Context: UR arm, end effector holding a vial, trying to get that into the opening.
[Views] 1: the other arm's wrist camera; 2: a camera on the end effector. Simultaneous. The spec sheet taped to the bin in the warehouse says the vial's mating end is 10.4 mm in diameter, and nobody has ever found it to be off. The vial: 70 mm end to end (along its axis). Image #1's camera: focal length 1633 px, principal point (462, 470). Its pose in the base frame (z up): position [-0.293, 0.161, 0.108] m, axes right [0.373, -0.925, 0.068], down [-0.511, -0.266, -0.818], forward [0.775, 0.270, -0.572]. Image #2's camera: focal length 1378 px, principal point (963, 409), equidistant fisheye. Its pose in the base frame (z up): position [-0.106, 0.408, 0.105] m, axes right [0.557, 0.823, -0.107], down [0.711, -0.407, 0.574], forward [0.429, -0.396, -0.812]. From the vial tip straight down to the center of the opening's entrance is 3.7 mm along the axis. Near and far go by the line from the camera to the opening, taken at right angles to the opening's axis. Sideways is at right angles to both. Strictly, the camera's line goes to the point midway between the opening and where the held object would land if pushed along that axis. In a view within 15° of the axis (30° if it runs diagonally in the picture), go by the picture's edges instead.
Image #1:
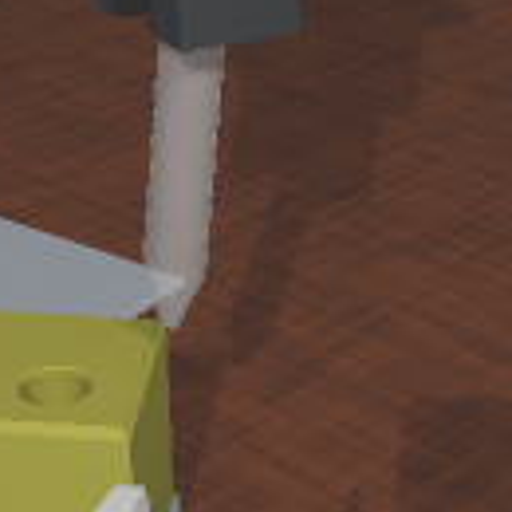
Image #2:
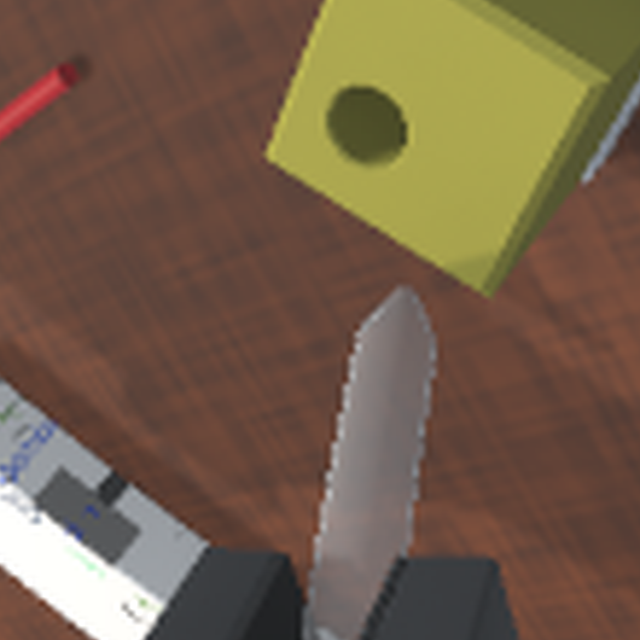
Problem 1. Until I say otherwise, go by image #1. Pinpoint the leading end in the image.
(169, 326)

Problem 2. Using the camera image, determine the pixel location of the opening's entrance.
(55, 385)

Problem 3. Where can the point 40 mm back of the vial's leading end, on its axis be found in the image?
(188, 85)

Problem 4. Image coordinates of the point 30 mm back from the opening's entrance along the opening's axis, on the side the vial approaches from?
(40, 218)

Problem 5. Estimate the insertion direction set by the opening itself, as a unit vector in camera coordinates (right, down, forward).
[-0.07, 0.82, 0.57]

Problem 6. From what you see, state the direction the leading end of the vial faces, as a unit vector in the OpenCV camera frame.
[-0.13, 0.96, 0.26]

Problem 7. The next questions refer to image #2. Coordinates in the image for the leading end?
(406, 293)

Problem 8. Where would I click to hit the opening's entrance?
(367, 128)

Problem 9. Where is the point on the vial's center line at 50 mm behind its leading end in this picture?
(352, 618)

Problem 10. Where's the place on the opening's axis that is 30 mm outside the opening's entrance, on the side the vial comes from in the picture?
(245, 243)

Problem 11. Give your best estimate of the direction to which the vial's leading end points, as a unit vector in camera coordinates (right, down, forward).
[-0.14, -0.75, 0.65]

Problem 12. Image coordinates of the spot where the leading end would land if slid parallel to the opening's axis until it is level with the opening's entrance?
(418, 279)

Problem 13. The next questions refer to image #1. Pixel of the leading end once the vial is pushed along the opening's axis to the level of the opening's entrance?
(170, 345)

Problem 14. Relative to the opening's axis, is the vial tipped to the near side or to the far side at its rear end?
Far side

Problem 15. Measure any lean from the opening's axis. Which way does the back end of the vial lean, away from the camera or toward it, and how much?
Away from the camera, 18.5 degrees.

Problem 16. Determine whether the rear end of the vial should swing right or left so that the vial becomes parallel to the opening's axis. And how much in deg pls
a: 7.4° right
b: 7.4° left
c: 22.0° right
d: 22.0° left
b

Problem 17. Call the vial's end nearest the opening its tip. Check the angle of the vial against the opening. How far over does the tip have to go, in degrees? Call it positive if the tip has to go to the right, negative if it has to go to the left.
+7.4°

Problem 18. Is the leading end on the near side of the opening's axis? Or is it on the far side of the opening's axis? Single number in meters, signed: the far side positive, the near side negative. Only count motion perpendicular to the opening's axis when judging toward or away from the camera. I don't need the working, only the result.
0.0109

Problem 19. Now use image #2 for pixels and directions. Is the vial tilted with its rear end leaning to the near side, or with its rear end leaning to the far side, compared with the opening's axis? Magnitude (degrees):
Near side, 2.1°

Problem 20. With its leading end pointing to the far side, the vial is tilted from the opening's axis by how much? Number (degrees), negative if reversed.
2.1
